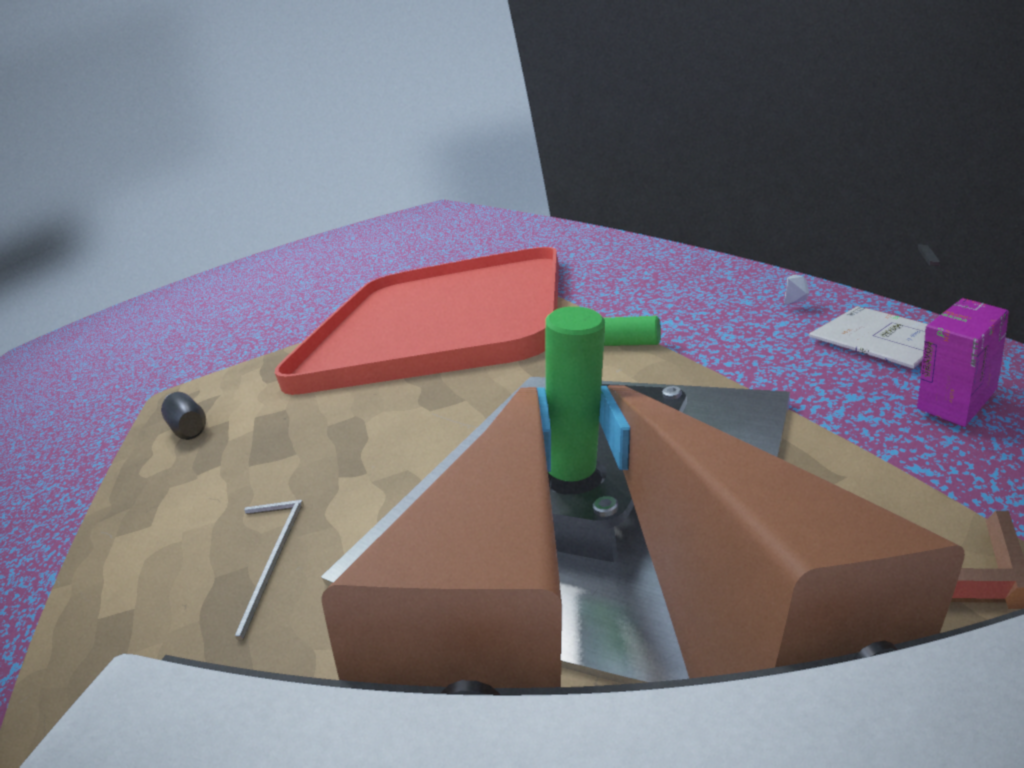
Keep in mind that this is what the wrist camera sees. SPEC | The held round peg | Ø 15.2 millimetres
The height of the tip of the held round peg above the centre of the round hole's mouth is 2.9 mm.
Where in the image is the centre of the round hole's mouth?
[575, 475]

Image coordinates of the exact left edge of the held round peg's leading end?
[548, 467]

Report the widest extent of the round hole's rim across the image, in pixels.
53 px

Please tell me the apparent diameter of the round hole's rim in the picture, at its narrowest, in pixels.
30 px

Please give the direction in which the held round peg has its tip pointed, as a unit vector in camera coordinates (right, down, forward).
[0.03, 0.84, 0.54]

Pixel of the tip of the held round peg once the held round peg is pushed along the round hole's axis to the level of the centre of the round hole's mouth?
[572, 474]

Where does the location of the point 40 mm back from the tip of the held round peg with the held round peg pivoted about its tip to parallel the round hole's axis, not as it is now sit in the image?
[548, 342]

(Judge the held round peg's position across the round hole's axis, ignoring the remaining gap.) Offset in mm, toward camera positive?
-1.1 mm

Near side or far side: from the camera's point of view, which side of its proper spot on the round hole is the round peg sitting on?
Far side

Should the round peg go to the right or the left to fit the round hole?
It should go to the right.

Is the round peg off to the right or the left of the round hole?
It's off to the left.

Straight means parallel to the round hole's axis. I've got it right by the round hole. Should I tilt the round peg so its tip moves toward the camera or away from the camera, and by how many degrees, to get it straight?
Tip toward the camera, 8°

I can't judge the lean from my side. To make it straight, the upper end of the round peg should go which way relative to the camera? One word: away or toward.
away

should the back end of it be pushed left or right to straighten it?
left

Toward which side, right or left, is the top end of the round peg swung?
right
